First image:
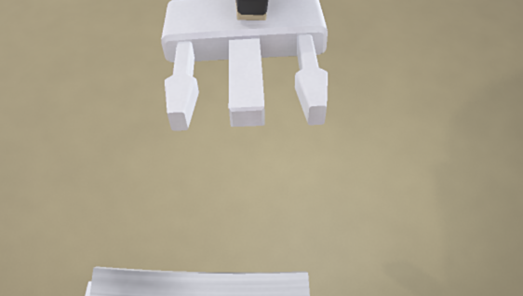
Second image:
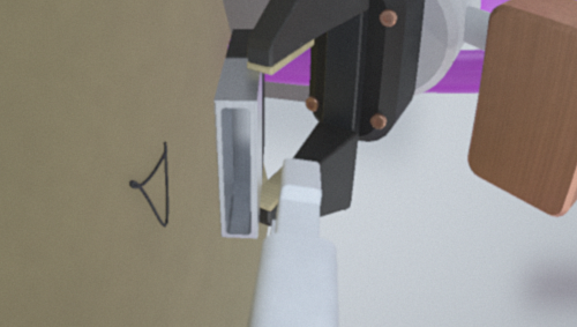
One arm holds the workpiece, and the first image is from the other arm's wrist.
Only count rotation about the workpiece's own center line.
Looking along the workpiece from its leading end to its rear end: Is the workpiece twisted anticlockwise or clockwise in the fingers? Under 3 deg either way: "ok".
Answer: anticlockwise

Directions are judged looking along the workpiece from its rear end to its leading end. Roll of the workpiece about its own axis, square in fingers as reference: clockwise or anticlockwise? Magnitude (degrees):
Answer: 7 deg clockwise

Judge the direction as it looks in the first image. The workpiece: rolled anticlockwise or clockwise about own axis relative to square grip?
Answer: anticlockwise
